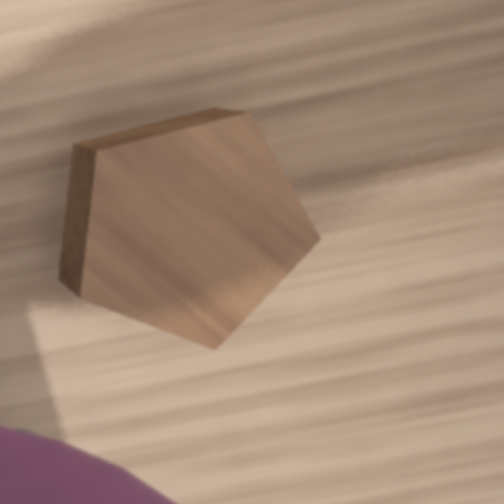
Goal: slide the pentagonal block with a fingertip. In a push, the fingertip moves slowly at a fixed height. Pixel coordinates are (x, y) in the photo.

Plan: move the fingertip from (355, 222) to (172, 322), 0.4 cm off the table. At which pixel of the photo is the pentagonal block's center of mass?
(176, 224)

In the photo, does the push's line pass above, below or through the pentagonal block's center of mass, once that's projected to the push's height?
Below it

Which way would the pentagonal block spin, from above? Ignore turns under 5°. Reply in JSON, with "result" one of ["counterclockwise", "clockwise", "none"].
{"result": "clockwise"}
